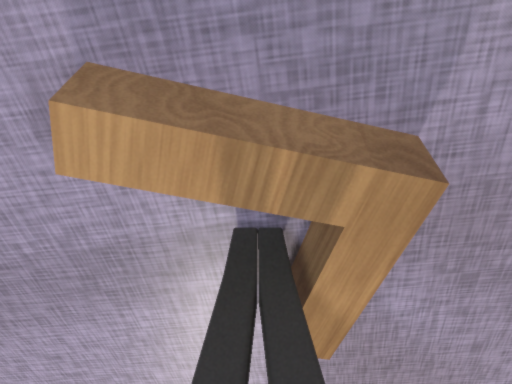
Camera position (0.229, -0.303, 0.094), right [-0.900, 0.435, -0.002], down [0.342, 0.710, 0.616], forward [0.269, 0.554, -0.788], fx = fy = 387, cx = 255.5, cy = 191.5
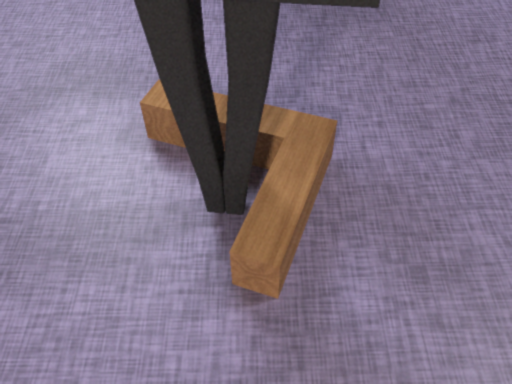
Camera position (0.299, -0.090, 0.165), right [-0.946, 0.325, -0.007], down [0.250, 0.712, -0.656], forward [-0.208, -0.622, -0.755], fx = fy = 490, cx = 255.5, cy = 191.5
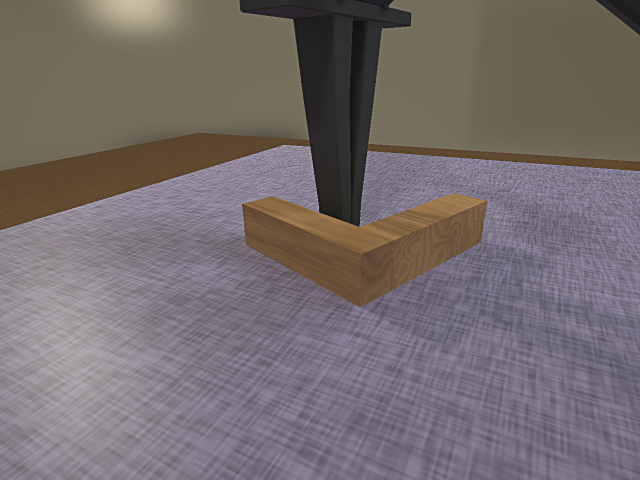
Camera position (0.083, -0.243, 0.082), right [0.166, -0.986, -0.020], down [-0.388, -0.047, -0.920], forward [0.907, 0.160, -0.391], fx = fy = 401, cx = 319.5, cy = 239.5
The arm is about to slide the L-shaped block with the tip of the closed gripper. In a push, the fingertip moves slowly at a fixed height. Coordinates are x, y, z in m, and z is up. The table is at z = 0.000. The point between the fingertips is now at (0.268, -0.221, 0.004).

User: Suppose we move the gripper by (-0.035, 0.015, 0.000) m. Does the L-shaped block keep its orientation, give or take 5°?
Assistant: No.

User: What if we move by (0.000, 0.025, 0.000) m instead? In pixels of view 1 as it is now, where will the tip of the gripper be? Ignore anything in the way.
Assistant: (287, 285)

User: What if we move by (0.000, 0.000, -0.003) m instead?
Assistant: (257, 235)

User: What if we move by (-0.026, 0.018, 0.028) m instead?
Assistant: (370, 325)
